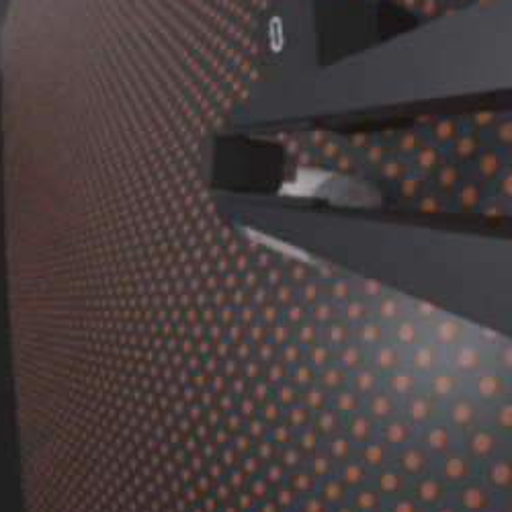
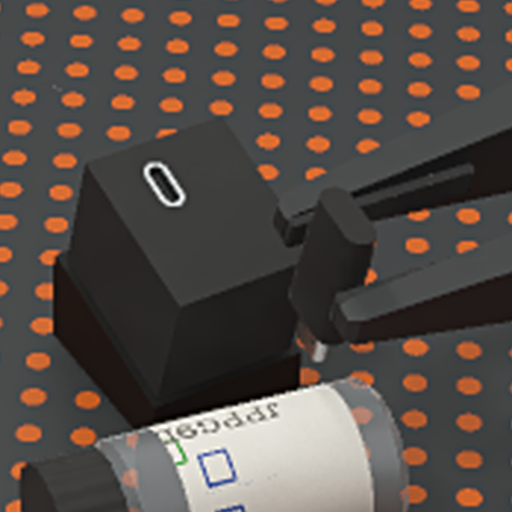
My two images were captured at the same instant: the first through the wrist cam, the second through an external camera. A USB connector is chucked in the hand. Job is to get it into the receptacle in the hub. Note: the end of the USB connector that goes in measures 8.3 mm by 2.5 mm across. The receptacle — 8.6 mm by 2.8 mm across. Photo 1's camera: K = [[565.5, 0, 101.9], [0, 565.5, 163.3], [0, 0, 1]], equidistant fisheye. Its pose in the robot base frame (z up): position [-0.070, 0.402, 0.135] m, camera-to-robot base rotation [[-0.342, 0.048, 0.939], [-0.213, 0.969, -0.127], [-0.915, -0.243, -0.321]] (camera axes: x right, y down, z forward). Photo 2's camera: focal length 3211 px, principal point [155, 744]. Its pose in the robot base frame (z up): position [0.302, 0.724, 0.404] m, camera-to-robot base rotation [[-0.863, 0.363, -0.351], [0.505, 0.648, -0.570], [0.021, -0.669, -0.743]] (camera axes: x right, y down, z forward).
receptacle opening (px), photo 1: [276, 33]
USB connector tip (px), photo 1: [294, 170]
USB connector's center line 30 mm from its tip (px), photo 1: [210, 160]
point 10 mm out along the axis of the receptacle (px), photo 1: [249, 29]
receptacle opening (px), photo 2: [164, 184]
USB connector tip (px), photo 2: [309, 345]
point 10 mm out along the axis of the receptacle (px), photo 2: [172, 148]
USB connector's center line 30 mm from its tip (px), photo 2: [346, 222]
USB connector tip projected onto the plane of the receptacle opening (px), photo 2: [308, 347]
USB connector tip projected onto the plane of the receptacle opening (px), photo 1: [296, 170]
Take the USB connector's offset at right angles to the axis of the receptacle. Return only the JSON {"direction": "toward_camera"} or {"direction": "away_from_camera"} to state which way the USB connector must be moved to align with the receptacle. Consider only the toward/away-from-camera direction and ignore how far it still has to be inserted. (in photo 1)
{"direction": "away_from_camera"}
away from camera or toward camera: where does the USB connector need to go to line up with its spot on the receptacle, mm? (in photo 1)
away from camera, 13.7 mm
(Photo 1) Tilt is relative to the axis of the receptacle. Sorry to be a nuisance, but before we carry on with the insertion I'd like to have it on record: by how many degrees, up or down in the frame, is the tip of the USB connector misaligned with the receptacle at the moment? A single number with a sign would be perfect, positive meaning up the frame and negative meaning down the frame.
-6°
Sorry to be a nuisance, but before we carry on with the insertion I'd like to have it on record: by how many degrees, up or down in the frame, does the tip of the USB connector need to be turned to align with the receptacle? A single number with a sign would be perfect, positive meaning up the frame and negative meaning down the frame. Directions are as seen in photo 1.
+6°
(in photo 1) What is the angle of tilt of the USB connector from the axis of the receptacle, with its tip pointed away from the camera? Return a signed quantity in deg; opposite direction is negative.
+4
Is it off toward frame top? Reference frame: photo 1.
No
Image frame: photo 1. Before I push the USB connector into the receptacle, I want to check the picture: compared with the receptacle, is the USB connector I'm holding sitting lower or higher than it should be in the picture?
lower
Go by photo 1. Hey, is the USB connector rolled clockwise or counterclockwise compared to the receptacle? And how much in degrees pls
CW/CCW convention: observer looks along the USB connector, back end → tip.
clockwise, 3°
